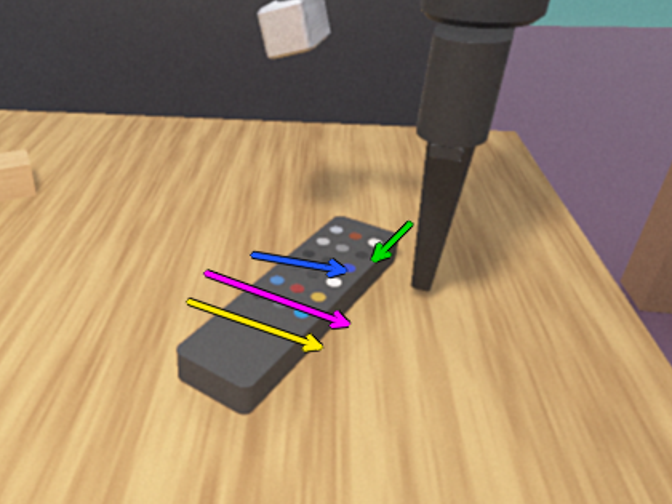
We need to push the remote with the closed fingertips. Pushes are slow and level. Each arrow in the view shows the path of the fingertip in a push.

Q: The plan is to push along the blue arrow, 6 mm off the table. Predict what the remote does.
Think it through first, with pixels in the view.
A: The push goes from [253, 255] to [343, 270].
In the view, it goes mostly right.
The center of mass is at [300, 298]. Projected to the push's height, it's at [299, 302].
The push's line passes above the center of mass.
Pushing right, above the center of mass, turns it clockwise.
Answer: It slides, and turns clockwise by about 20° (seen from above).
